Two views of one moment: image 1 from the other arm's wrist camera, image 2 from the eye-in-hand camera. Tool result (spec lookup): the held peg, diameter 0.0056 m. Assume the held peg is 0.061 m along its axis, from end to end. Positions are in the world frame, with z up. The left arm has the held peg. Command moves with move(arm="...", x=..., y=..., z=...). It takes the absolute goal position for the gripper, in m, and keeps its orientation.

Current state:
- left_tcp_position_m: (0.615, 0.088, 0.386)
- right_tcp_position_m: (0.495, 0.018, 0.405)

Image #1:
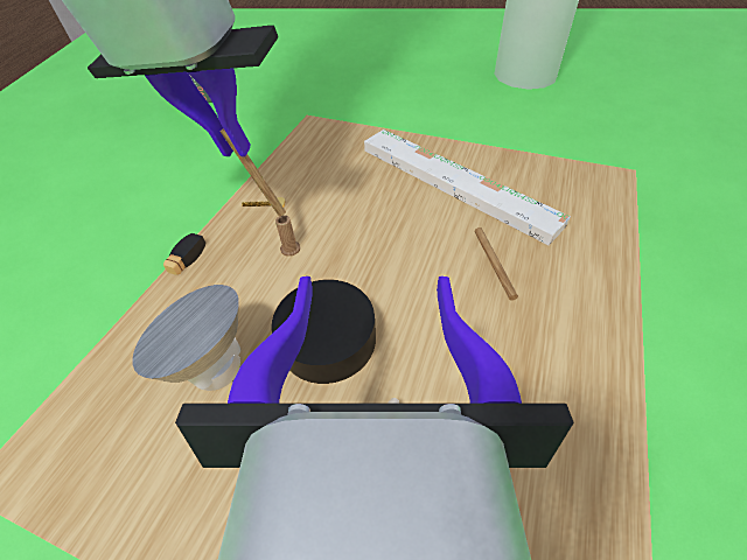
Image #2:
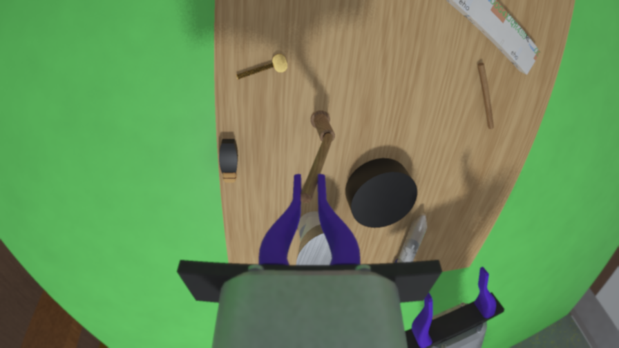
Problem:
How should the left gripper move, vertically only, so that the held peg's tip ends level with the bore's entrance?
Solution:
move(arm="left", x=0.615, y=0.088, z=0.382)

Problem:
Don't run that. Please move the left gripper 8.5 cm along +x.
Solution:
move(arm="left", x=0.700, y=0.088, z=0.386)
